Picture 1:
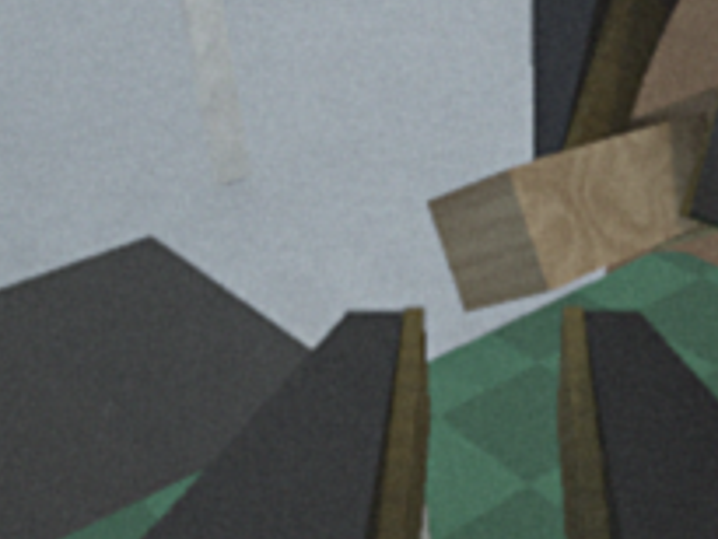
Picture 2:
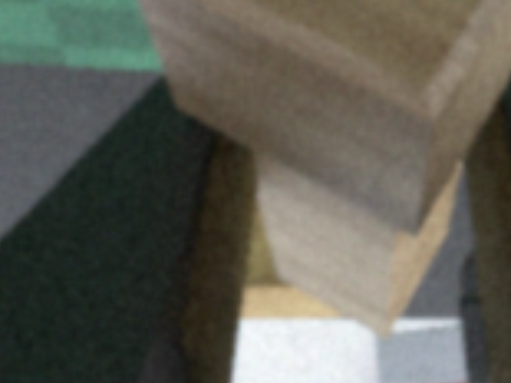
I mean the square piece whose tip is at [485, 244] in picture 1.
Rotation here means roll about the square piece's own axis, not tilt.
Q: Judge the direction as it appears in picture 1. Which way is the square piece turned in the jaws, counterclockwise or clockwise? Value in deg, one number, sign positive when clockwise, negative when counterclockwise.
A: -30.5
